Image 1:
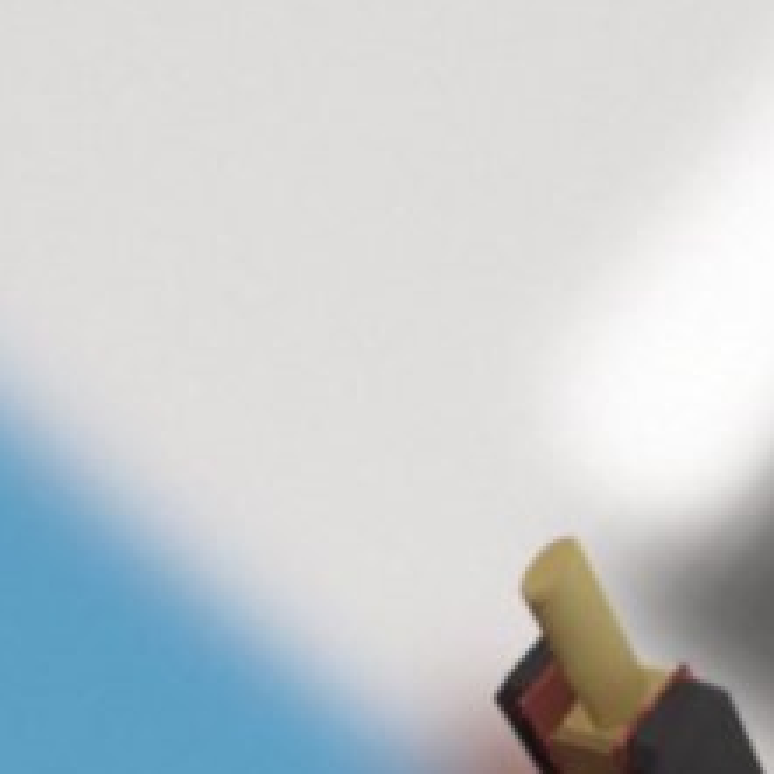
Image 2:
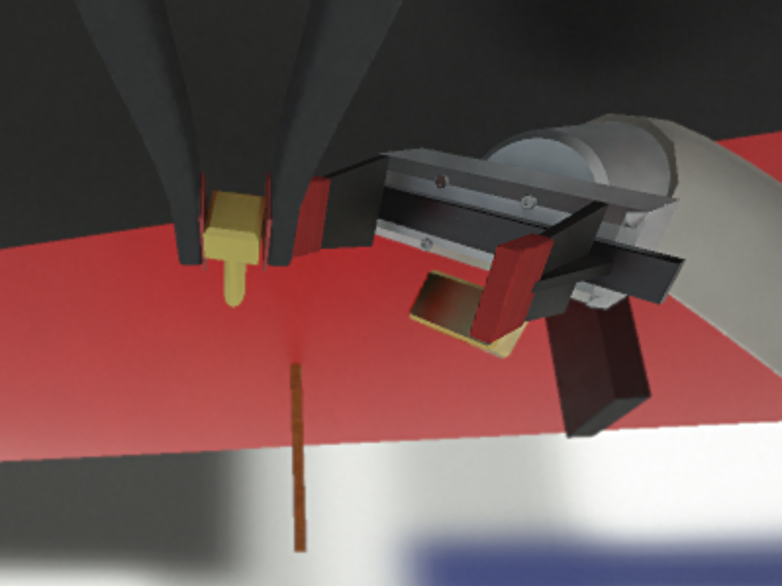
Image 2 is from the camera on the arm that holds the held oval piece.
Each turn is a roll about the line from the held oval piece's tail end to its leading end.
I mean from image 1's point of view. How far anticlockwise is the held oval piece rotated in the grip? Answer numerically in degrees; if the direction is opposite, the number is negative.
9

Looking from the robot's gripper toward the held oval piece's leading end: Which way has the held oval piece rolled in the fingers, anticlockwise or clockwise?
Clockwise

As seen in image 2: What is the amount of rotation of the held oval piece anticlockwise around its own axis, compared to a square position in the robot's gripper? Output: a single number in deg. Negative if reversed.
-9
